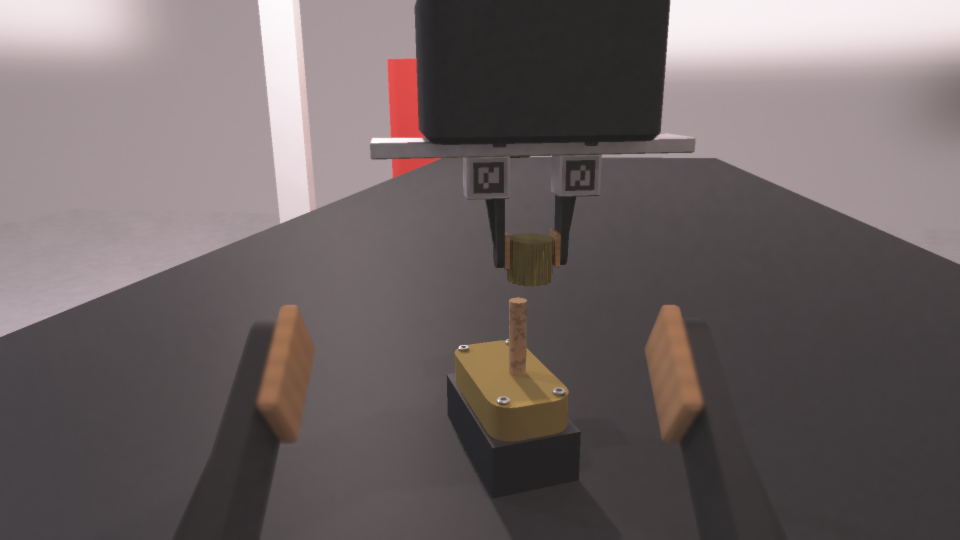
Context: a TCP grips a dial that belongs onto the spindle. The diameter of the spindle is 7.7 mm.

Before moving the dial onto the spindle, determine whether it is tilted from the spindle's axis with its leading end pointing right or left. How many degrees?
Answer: Left, 2°
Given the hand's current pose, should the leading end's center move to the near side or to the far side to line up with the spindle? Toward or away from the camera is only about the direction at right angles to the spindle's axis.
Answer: Far side
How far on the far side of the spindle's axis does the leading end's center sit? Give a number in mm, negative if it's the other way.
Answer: -4.5
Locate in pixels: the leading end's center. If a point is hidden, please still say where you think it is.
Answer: (529, 279)
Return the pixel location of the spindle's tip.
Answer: (518, 300)
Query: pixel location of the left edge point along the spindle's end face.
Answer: (509, 300)
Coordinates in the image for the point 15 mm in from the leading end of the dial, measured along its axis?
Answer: (530, 245)
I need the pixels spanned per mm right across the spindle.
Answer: 2.3
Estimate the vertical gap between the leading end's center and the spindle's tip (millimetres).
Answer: 10.8 mm
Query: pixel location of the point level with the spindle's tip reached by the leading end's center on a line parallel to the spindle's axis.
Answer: (528, 303)
